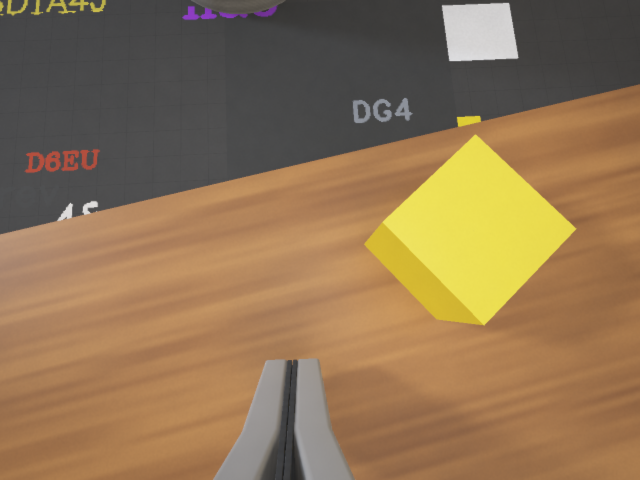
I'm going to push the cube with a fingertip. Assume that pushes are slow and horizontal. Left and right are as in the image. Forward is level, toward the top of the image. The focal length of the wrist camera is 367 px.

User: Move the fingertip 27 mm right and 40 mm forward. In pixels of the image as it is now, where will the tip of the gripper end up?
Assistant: [387, 245]

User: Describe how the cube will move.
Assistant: It slides, and turns clockwise by about 25° (seen from above).
